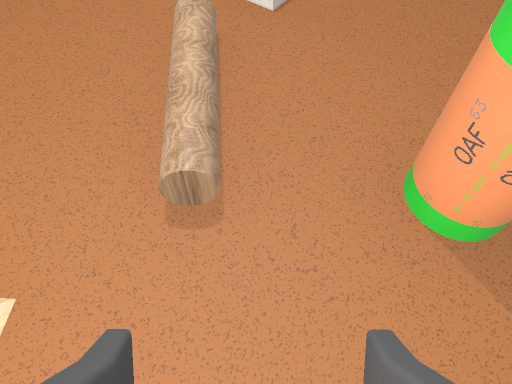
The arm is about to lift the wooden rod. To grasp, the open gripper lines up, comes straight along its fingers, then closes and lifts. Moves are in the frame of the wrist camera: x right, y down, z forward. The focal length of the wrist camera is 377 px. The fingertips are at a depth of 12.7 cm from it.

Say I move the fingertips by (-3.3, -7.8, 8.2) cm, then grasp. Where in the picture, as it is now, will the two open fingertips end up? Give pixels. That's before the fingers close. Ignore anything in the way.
(121, 153) and (263, 154)

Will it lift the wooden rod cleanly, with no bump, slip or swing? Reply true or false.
true

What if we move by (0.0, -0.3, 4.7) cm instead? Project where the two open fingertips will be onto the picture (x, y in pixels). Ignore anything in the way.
(166, 309) and (335, 309)

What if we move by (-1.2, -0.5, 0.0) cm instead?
(96, 344) and (329, 344)

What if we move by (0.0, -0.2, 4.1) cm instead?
(163, 315) and (338, 315)

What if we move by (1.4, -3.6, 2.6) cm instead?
(188, 242) and (380, 243)

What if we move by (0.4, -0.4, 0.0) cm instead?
(144, 347) and (377, 348)
